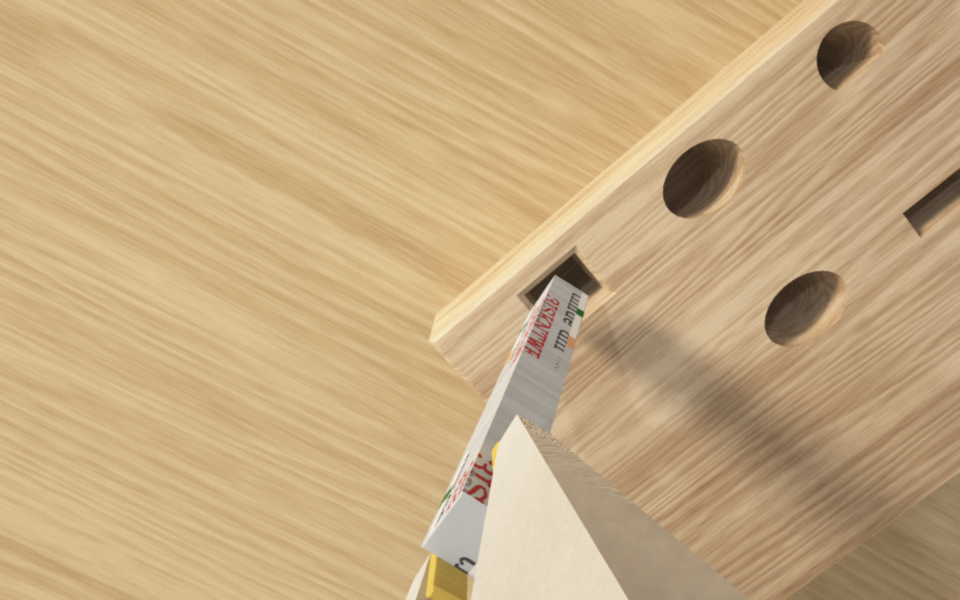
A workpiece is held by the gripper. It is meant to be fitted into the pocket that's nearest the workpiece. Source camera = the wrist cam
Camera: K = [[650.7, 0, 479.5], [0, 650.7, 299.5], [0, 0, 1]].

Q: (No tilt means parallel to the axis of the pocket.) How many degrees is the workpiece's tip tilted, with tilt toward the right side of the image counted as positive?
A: 16°
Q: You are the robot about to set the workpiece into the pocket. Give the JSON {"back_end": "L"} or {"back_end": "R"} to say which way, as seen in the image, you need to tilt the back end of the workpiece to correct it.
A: {"back_end": "R"}
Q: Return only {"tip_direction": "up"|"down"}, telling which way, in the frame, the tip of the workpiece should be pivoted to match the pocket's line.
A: {"tip_direction": "down"}
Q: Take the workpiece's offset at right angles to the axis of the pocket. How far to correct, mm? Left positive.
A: -3.8 mm
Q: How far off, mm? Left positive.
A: 3.8 mm
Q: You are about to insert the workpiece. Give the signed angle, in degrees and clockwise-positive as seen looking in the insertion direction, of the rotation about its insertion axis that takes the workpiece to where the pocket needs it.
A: +19°
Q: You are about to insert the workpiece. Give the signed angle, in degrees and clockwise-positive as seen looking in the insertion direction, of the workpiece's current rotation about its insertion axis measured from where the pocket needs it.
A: -19°
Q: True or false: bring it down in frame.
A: False
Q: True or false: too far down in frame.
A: True
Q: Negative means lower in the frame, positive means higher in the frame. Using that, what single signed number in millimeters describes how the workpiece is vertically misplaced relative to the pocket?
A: -1.3 mm
